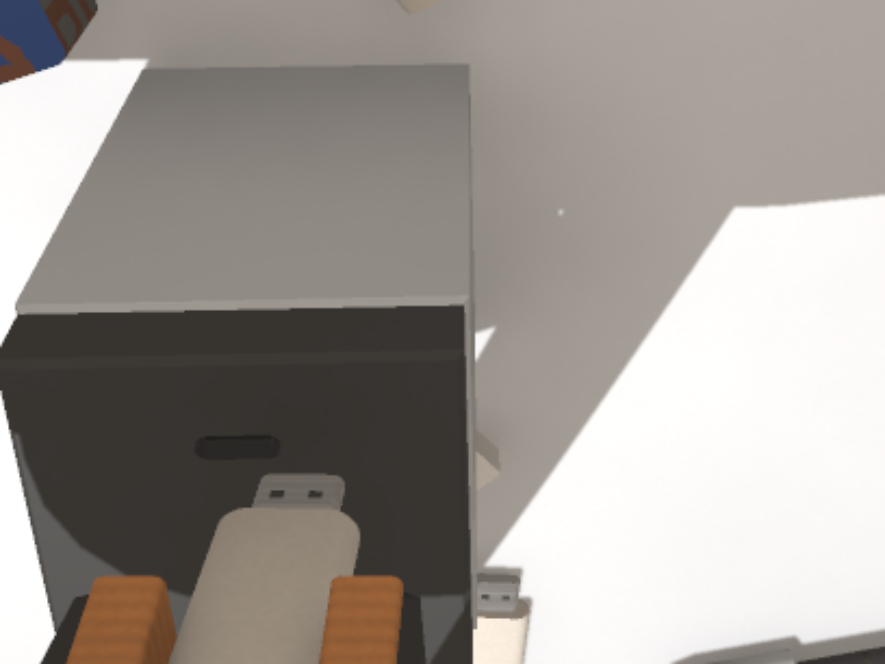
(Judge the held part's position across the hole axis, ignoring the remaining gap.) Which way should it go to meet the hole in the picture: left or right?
Left

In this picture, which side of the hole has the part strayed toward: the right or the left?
It has strayed toward the right.

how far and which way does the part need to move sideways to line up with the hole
6.9 mm left

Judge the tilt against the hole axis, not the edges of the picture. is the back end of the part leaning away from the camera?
no

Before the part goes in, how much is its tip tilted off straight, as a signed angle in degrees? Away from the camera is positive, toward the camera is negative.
+4°

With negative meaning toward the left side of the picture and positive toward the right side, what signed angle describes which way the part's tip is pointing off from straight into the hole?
+4°
